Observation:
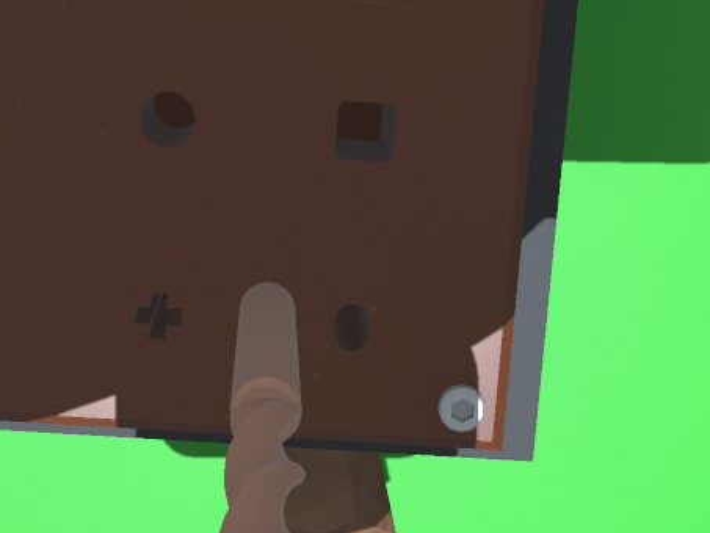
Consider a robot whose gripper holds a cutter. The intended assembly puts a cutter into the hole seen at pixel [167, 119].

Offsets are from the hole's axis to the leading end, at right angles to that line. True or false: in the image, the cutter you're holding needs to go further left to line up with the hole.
True
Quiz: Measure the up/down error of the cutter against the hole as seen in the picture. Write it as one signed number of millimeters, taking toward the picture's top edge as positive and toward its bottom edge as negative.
-18.1 mm
